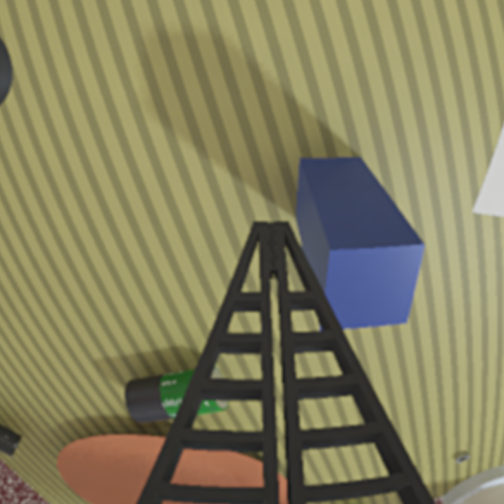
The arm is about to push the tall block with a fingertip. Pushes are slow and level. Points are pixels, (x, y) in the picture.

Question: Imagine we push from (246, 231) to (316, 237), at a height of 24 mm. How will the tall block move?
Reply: It slides, and turns counterclockwise by about 30° (seen from above).
